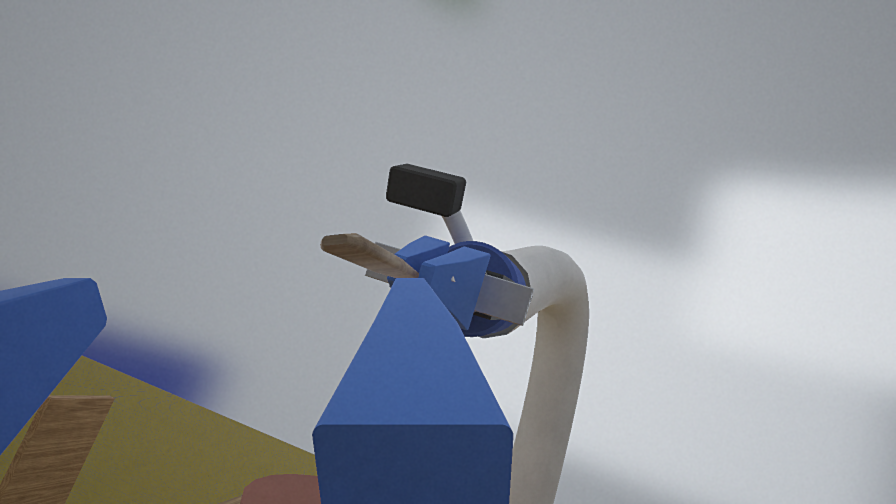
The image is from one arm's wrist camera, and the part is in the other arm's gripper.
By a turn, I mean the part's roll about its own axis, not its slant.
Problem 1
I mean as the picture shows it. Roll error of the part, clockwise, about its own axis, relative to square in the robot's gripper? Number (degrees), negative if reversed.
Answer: -22
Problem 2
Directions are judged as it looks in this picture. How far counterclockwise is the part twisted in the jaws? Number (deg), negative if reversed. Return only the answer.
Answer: +22
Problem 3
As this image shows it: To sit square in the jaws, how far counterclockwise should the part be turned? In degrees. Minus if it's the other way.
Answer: -22
